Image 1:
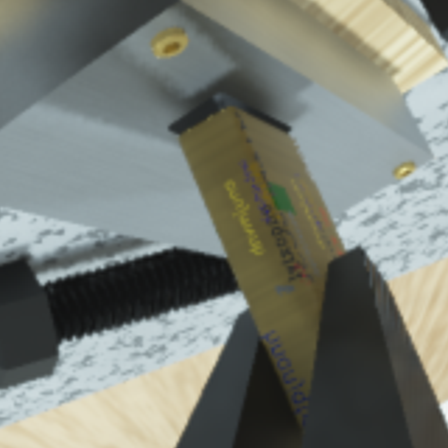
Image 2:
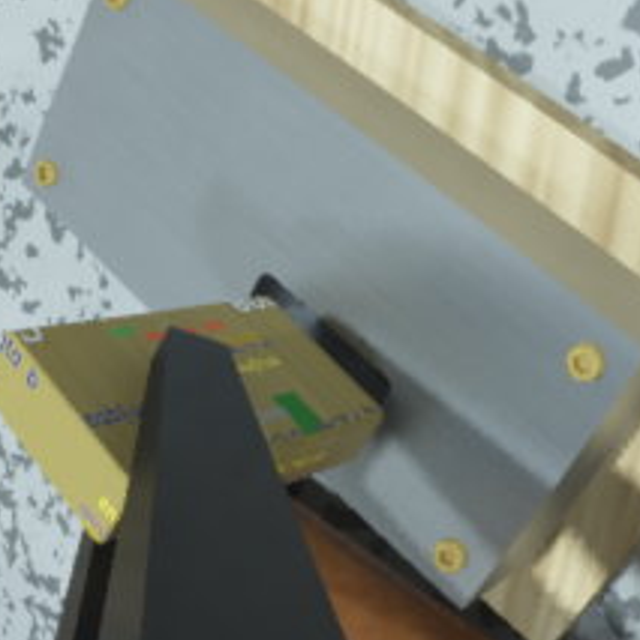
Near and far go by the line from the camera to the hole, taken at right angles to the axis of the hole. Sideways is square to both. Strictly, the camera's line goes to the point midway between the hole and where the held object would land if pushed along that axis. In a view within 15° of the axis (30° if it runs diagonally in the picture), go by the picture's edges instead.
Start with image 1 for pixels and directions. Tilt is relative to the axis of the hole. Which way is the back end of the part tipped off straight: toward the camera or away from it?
The back end is tipped away from the camera.
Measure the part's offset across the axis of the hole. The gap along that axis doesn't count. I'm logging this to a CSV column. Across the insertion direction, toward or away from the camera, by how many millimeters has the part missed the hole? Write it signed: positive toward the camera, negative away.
3
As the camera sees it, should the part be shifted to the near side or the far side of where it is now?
the far side
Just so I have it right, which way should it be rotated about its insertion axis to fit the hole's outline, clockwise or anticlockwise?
Anticlockwise
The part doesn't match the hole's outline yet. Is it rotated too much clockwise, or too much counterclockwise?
It's rotated too much clockwise.
